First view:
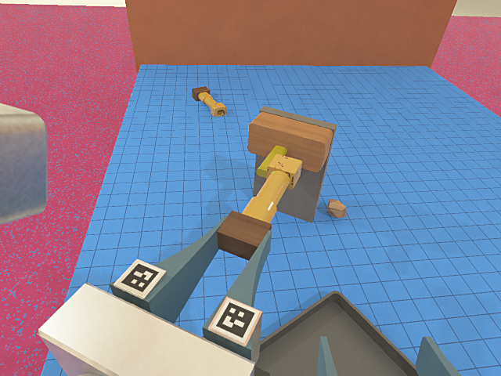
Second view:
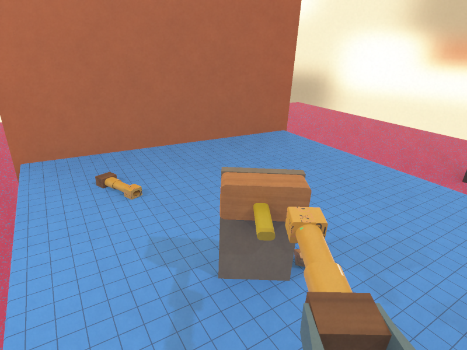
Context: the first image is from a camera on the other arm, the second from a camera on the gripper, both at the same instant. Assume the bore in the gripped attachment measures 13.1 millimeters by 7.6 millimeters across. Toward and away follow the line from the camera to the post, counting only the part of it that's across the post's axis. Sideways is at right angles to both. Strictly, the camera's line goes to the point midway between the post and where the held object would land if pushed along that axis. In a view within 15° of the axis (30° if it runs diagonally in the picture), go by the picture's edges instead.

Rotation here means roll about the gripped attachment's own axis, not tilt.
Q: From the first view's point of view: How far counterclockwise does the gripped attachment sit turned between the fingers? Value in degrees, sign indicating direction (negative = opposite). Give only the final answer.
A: -2
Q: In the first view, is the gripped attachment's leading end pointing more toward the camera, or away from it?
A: Away
